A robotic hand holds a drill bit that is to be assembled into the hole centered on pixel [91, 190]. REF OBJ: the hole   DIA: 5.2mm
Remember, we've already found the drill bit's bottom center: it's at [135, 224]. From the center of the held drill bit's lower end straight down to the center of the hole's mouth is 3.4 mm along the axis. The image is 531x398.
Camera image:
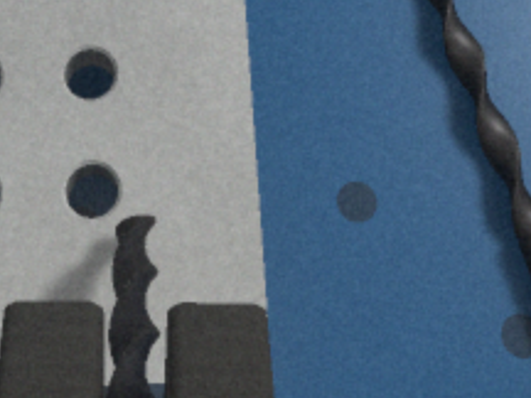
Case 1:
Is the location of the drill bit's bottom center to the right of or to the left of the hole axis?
Right

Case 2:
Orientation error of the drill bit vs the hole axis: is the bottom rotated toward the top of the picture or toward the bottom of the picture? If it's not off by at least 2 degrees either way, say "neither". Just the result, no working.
Up

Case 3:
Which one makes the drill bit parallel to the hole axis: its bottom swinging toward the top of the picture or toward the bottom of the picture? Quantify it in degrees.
Down, 31.4 degrees

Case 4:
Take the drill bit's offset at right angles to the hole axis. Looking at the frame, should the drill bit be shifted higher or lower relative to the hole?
Higher

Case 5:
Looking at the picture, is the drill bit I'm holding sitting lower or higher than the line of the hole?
lower
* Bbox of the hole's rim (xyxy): [65, 163, 118, 217]
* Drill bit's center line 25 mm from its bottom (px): [134, 370]
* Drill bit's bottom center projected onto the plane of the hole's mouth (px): [135, 228]
